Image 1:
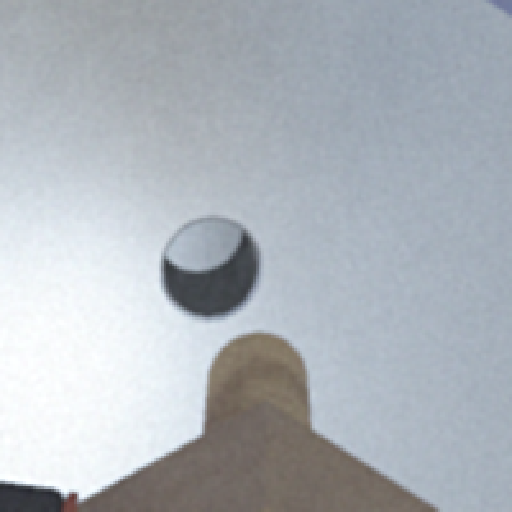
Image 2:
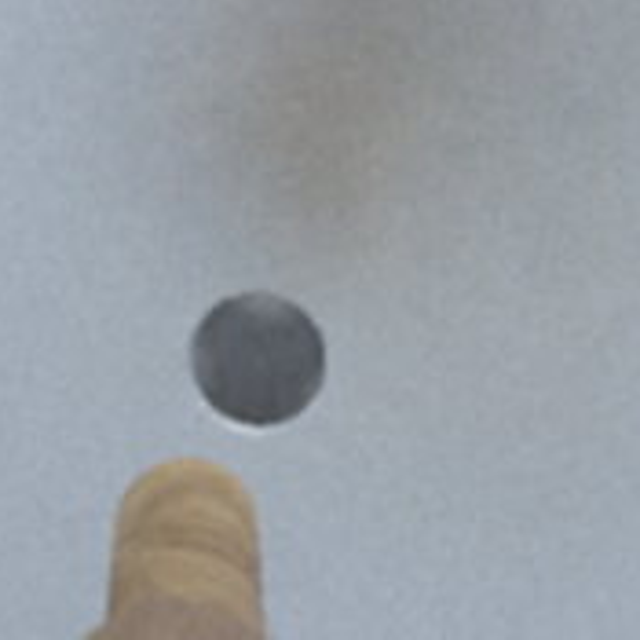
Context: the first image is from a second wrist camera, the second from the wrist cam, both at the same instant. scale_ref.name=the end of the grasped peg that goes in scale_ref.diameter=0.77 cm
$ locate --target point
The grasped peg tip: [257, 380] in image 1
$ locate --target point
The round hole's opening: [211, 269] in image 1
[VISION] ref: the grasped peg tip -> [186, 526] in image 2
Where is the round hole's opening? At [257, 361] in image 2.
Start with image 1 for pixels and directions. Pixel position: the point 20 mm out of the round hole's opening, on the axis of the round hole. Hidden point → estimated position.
[232, 344]
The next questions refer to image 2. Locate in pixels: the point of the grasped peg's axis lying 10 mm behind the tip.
[184, 618]
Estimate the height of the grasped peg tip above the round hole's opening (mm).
24 mm
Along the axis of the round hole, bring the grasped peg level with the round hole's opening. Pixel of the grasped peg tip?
[230, 342]
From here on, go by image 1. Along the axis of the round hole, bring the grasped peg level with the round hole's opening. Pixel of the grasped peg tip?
[228, 284]
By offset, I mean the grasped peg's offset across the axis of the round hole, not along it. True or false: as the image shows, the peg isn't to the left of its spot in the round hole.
True
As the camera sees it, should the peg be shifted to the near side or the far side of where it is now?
the near side
